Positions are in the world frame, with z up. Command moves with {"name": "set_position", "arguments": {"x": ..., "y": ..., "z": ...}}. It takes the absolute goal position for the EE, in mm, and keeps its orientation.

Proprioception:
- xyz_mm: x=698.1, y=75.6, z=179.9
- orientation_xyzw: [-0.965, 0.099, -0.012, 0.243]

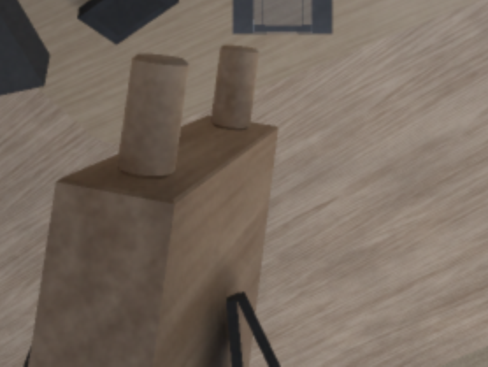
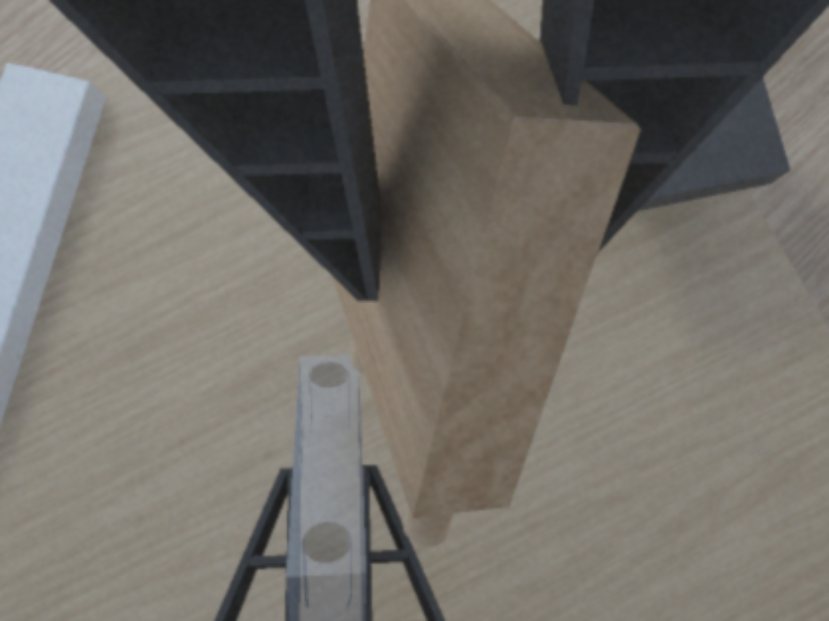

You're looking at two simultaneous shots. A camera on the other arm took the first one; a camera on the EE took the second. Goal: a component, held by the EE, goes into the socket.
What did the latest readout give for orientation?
[-0.965, 0.099, -0.012, 0.243]
